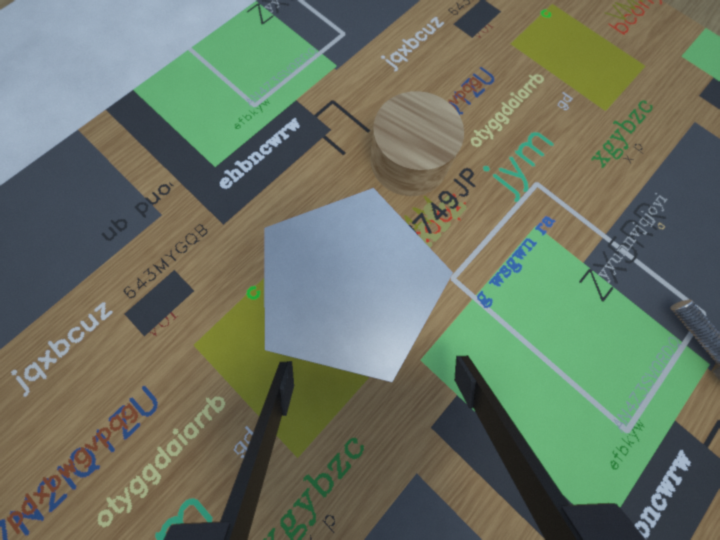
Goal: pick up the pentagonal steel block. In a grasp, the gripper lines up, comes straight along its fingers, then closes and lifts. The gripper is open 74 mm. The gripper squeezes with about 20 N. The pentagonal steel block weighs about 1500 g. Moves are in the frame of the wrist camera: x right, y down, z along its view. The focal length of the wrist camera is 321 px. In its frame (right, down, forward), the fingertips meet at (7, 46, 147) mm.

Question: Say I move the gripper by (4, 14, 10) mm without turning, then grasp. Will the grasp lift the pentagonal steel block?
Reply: No

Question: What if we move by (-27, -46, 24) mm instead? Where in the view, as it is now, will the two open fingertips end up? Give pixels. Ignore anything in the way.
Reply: (251, 271) and (391, 267)
